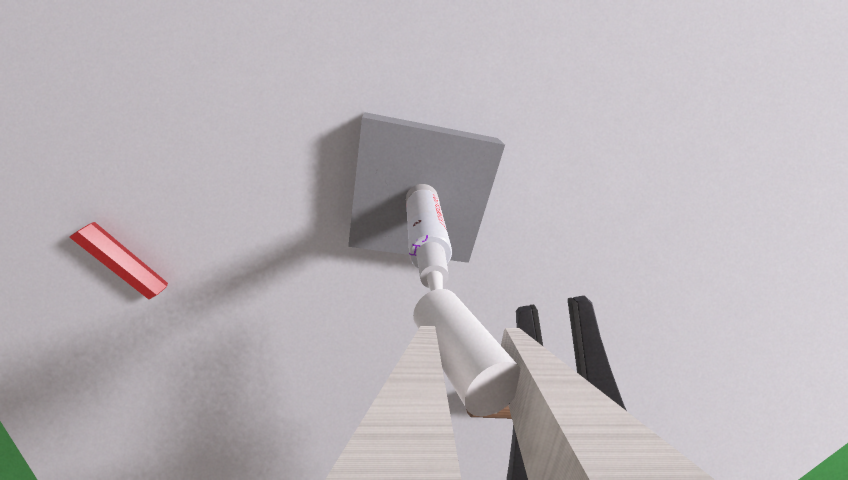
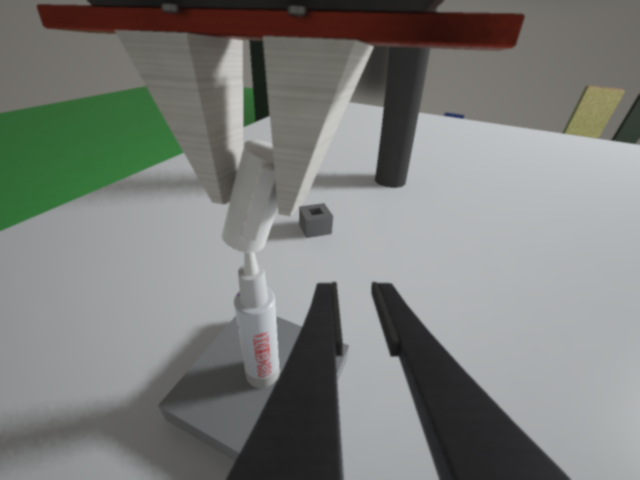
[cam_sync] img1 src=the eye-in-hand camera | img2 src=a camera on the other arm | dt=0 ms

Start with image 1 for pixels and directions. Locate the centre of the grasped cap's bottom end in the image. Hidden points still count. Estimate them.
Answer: (436,310)
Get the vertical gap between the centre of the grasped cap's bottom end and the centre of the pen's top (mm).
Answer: 6.3 mm
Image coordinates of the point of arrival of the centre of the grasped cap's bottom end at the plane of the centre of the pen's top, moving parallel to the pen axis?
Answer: (434,298)
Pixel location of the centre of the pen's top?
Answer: (437,295)
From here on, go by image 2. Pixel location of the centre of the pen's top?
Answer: (248,250)
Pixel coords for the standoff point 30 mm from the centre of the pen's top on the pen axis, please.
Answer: (240,182)
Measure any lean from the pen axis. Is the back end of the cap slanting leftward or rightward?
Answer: It slants rightward.
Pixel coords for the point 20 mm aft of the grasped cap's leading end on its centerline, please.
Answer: (256,195)
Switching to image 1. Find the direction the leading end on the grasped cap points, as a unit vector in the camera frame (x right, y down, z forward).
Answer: [-0.37, -0.36, 0.86]
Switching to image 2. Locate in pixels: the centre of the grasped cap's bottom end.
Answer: (243,239)
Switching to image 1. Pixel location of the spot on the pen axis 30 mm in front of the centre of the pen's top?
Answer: (448,363)
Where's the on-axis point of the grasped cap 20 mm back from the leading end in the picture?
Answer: (463,347)
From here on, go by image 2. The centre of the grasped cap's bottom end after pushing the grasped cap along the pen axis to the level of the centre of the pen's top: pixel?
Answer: (245,251)
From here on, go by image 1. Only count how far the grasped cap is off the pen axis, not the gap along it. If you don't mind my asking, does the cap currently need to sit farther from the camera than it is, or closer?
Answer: closer
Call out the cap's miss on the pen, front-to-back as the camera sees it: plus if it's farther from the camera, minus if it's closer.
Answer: +1.0 mm
